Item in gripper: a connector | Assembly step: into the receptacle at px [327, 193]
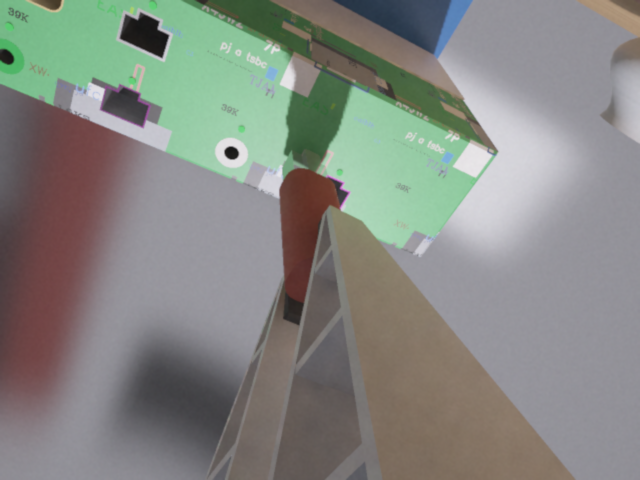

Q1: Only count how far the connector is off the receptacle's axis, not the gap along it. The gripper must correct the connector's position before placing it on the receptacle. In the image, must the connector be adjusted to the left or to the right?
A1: To the right
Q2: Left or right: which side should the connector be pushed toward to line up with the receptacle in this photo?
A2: right
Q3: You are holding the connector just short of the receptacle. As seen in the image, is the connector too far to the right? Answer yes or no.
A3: No
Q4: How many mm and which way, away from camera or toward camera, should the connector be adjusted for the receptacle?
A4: 11.2 mm away from the camera.
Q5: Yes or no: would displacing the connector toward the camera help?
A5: No
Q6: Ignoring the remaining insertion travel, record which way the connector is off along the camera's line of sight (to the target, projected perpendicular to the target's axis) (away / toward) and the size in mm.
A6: Toward, 11.2 mm
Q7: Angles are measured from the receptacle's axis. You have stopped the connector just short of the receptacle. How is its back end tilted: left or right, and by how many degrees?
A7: Right, 5.4°
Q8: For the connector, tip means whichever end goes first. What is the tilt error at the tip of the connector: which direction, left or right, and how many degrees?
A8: Left, 5.4°
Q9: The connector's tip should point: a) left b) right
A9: b
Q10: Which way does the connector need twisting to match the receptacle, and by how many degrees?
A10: Counterclockwise, 3.2°
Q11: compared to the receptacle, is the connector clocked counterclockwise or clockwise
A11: clockwise
